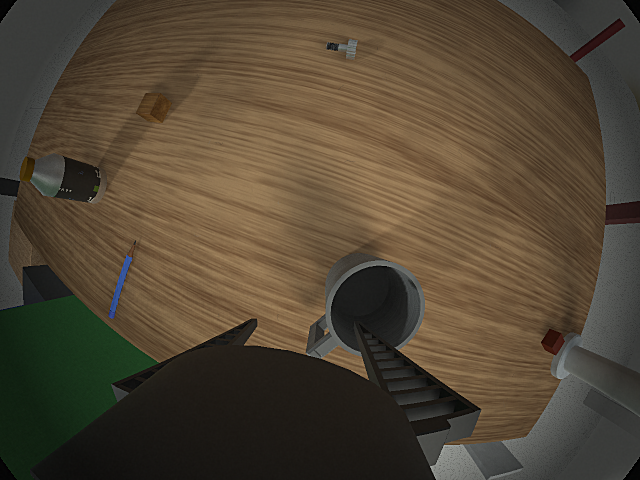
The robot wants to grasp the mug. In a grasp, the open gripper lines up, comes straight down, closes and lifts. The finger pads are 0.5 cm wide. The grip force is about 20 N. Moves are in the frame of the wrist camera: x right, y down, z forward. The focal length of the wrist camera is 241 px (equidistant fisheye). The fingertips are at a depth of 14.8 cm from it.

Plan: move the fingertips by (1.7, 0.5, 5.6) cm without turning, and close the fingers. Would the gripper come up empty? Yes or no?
No

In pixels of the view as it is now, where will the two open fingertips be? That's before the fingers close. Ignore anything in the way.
(292, 307) and (364, 307)

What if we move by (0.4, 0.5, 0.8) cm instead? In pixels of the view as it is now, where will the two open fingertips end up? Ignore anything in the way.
(265, 325) and (357, 327)

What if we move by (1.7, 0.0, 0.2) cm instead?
(283, 322) and (379, 322)

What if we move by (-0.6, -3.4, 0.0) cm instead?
(246, 271) and (346, 273)

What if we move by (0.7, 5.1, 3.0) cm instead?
(278, 366) and (354, 367)
